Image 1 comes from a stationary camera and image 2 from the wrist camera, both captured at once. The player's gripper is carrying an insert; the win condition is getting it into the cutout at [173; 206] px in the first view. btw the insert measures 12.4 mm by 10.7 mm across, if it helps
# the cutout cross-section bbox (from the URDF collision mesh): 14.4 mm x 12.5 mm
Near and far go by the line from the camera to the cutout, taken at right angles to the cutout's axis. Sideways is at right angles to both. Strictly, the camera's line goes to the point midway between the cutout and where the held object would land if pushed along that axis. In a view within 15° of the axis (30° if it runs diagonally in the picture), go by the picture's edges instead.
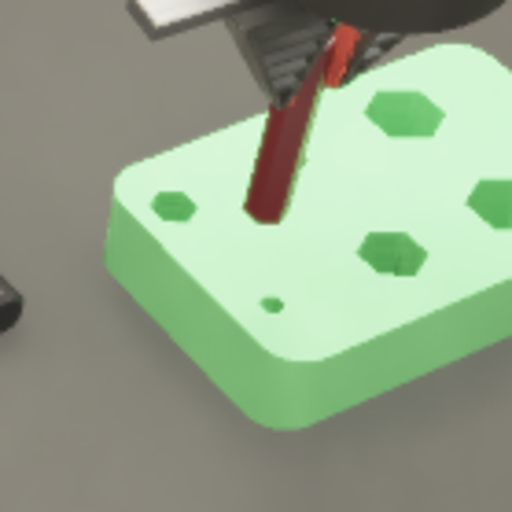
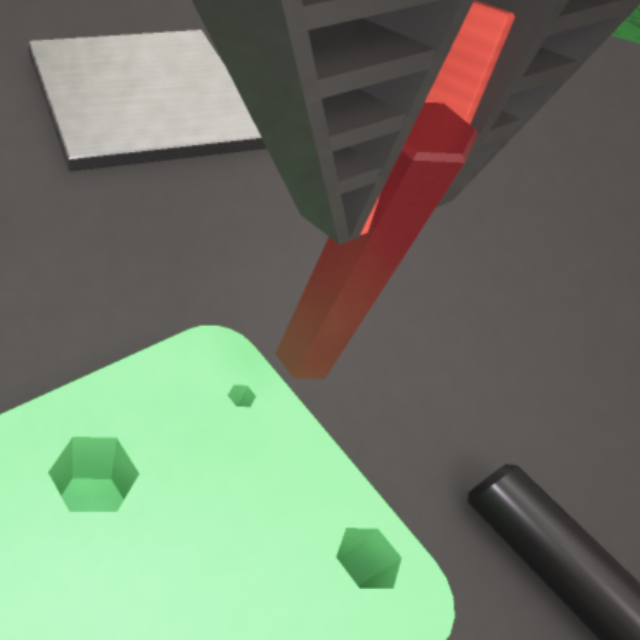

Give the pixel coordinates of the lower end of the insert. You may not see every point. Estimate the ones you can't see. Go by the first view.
(264, 213)

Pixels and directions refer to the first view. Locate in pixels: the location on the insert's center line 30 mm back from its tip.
(289, 121)

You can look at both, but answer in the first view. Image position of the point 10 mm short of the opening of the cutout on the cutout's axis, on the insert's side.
(178, 180)

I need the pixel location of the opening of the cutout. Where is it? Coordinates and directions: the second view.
(369, 557)

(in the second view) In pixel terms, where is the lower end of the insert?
(304, 356)

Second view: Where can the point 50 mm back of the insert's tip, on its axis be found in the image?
(410, 163)

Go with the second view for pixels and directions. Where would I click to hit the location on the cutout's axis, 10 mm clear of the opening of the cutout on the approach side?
(389, 542)

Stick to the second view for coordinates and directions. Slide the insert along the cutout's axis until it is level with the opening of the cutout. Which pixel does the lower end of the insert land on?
(268, 420)

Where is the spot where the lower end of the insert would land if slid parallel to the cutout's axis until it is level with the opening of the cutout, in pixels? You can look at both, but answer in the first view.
(247, 287)

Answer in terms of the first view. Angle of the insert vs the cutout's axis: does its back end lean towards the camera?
No

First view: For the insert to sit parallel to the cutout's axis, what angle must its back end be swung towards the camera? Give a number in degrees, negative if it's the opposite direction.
4.7

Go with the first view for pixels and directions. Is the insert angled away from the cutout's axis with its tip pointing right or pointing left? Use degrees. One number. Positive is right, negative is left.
-1.9

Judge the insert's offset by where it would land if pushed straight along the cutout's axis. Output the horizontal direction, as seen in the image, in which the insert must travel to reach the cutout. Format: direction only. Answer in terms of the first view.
left

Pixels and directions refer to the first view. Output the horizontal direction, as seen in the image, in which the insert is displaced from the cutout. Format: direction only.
right

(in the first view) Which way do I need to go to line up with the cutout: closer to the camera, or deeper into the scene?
Deeper into the scene.
